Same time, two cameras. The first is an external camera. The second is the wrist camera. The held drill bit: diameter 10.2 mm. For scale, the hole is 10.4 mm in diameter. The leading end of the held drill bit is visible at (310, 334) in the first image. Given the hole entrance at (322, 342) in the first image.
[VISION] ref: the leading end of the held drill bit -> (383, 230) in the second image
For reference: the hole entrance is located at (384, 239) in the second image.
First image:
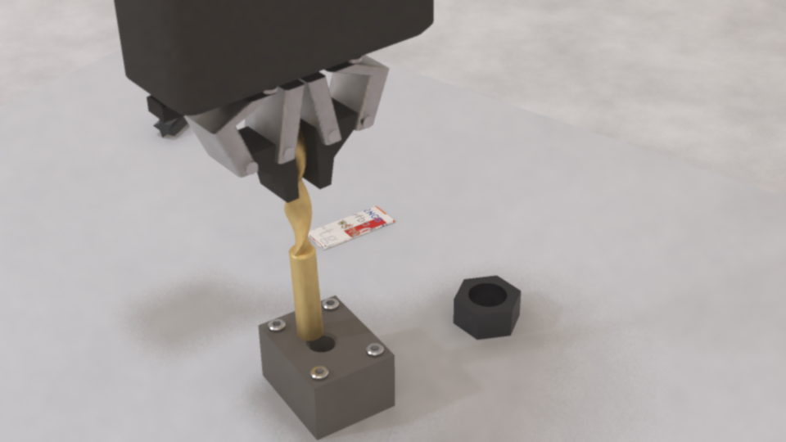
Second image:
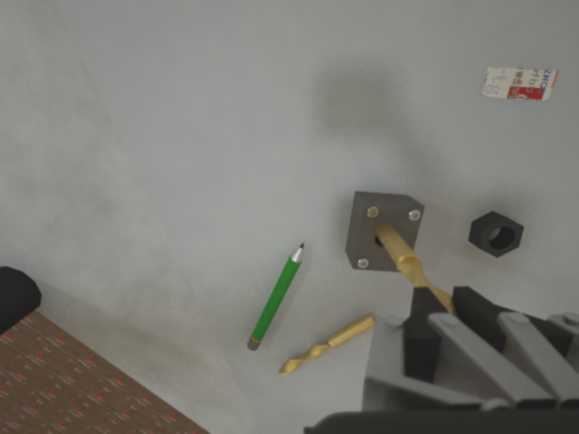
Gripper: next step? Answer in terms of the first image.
Shift the held drill bit 4.3 mm right and 4.8 mm closer to the camera. Then guide it straight in.
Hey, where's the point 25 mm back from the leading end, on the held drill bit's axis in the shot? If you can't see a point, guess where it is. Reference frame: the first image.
(305, 284)
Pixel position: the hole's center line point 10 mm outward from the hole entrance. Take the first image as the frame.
(320, 321)
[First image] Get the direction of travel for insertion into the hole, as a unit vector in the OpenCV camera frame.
[0.01, 0.83, 0.56]
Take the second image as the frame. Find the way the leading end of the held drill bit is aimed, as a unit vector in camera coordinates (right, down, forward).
[0.05, -0.35, 0.94]
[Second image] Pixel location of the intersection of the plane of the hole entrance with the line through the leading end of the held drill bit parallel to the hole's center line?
(383, 230)
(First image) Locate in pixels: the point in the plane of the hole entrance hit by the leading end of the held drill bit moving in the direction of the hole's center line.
(310, 334)
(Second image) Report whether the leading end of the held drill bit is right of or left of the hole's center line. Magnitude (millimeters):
1.1 mm left
